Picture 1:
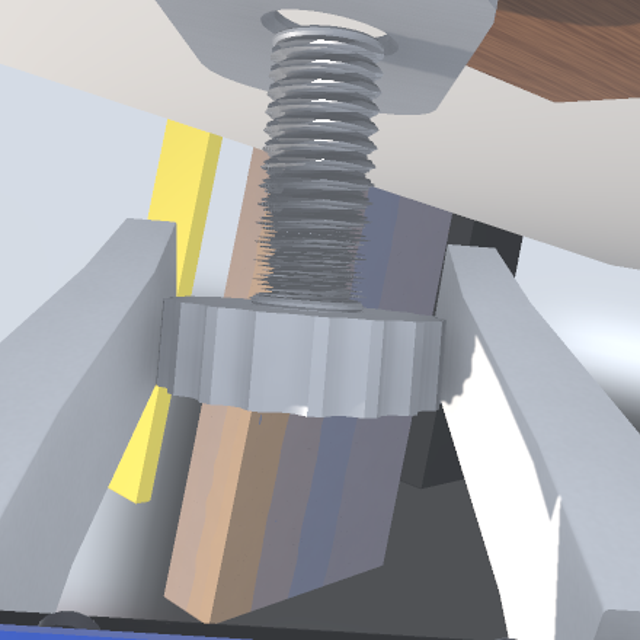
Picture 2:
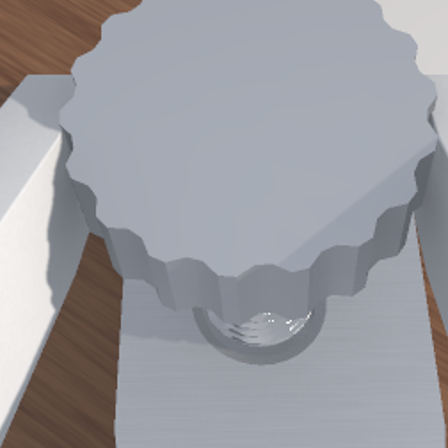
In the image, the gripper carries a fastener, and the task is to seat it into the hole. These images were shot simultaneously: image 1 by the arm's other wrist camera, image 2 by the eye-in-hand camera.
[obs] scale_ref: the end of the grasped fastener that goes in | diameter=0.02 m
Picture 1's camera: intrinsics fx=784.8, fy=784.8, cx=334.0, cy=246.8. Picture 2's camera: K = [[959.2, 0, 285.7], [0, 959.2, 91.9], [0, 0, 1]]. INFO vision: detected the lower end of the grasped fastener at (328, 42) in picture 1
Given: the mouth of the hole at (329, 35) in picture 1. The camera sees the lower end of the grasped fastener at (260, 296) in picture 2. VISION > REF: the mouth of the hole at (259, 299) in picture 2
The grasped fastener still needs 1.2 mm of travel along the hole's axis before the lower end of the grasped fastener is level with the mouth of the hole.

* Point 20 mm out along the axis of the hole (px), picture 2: (270, 245)
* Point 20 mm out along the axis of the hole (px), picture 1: (307, 148)
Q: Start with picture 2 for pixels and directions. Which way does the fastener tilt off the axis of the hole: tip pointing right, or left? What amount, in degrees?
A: 6.1 degrees right
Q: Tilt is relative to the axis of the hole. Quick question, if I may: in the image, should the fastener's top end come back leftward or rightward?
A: It should come back 6.1° rightward.
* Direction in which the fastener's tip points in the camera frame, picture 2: [0.00, 0.58, 0.81]
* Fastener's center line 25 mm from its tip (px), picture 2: (256, 230)
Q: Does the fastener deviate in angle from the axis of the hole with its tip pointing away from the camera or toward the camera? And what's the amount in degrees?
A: 3.0 degrees away
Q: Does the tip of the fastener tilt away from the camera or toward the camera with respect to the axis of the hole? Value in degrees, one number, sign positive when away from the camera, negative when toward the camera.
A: 3.0
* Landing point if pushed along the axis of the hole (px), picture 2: (259, 299)
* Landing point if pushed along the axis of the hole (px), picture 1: (329, 35)
